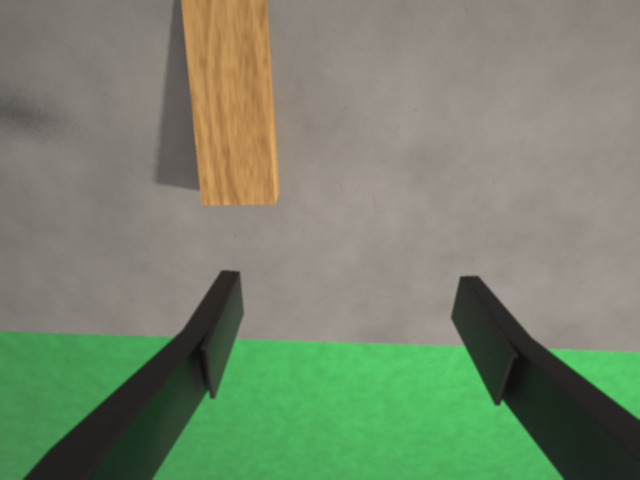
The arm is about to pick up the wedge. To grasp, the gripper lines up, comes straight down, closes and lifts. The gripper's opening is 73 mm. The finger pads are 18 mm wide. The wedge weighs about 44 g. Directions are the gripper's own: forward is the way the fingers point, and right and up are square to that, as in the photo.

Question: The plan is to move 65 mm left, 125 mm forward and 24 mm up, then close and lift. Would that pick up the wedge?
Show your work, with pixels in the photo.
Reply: Open fingertips: (180, 147) and (293, 150)
Their height above the table: 7 mm
Way in: clear.
The fingers overlap it by 13 mm from their tips.
Width at the pads: 46 mm
Once gripped, the pads press on it head-on.
Weight: about 44 g
Center of mass: (236, 132), 10 mm horizontally from the middle of where it's gripped
The pads can hold that.
Answer: Yes.

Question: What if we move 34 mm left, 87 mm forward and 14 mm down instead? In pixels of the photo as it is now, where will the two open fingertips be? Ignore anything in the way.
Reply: (219, 226) and (343, 229)

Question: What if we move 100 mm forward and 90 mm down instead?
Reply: (282, 317) and (384, 319)

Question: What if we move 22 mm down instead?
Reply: (247, 342) and (443, 346)
